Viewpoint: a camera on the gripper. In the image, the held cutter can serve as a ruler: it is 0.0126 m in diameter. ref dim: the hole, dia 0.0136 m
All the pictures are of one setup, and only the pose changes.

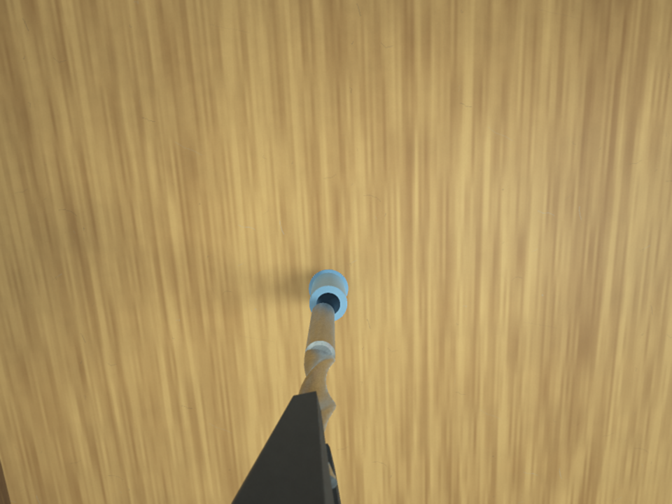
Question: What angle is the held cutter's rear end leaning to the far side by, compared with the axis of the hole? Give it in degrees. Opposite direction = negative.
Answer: -1
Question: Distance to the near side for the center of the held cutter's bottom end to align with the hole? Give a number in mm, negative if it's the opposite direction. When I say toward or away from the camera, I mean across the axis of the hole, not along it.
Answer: 4
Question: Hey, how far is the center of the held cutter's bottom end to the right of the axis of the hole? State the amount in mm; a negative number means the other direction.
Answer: -3
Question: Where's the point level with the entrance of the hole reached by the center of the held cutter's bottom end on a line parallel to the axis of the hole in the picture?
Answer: (323,310)
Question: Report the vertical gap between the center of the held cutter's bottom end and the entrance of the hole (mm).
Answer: 4

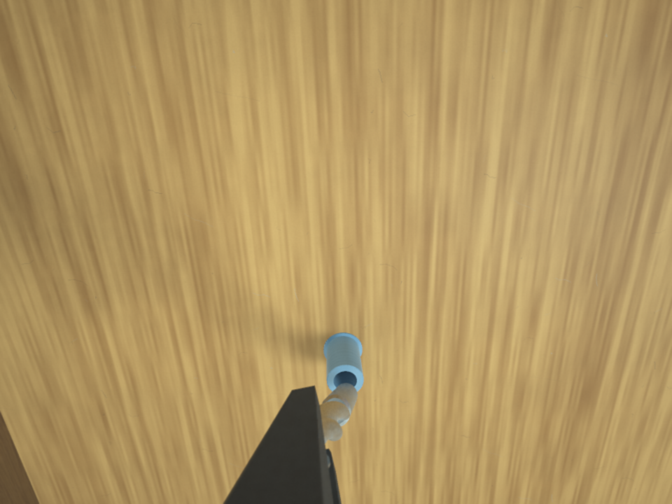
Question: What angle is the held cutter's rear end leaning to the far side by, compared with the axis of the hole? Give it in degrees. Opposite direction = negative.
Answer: -34
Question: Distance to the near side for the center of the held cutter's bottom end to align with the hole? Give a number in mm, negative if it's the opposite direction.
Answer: 0
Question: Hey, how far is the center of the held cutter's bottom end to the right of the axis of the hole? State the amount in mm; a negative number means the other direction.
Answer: 0
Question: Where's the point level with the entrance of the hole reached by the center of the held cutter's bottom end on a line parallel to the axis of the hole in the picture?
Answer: (345,381)
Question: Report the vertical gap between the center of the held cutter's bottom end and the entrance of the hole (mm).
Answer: 11

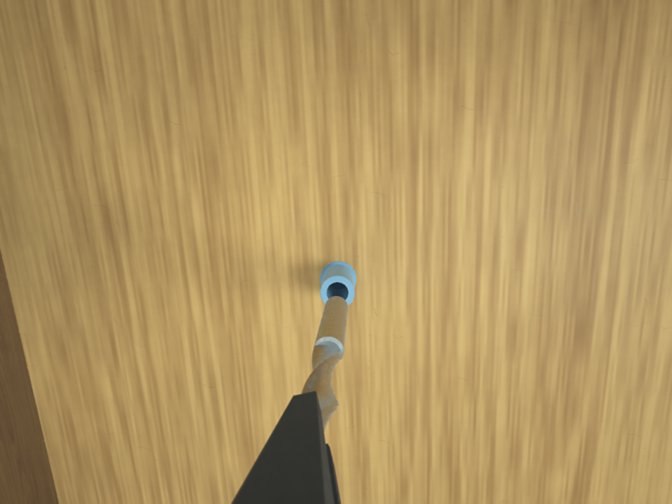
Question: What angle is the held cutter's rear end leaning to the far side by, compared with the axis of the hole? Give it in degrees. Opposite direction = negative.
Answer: 1
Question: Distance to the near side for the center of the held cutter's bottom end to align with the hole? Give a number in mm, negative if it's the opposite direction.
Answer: 0
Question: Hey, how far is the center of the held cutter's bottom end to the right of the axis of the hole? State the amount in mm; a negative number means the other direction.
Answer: 0
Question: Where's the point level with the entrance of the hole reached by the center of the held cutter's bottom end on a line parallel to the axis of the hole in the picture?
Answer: (337,292)
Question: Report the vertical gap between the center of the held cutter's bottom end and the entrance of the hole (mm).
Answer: 24

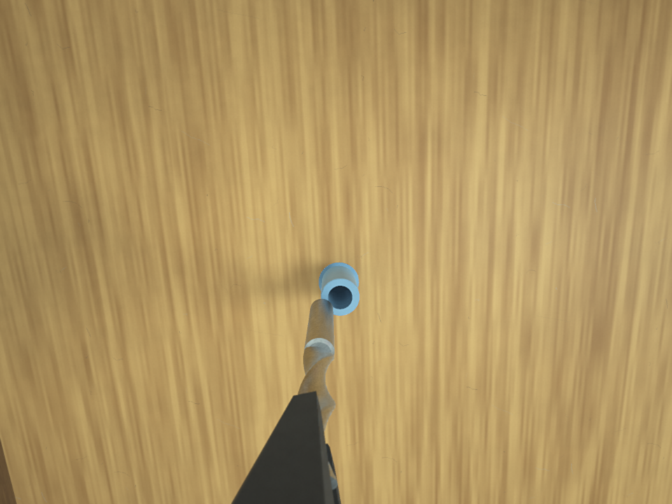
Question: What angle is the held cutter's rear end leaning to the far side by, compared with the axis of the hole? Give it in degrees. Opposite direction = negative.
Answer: 0
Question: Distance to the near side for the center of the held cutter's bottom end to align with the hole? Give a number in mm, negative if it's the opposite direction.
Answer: 6
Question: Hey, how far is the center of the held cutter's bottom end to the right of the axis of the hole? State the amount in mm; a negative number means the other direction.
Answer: -10
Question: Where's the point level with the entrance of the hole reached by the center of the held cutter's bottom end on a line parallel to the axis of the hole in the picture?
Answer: (321,308)
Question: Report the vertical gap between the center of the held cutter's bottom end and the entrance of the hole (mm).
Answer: 1
